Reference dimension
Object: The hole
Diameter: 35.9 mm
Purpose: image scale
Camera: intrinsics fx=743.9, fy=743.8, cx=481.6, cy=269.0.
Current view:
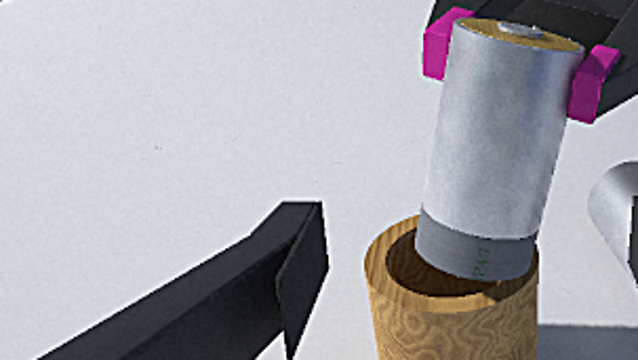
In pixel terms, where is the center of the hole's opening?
[451, 256]
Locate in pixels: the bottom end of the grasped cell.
[472, 253]
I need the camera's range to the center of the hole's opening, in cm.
21.8 cm
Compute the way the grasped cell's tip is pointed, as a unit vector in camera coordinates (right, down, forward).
[-0.20, 0.88, 0.44]
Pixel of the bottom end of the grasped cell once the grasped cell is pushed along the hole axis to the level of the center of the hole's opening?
[473, 269]
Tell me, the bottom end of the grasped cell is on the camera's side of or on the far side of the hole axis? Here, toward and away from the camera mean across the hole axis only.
camera's side
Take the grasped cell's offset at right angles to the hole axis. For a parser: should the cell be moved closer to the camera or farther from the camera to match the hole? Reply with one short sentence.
It should be moved farther from the camera.
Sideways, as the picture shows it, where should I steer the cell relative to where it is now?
Further left
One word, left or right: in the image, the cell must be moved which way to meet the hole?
left
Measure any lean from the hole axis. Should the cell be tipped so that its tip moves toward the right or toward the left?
Its tip should move toward the right.
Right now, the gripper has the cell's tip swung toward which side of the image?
Left
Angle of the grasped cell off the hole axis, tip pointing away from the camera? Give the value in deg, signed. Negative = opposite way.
-10
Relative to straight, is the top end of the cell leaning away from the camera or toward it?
It leans 10 degrees away from the camera.
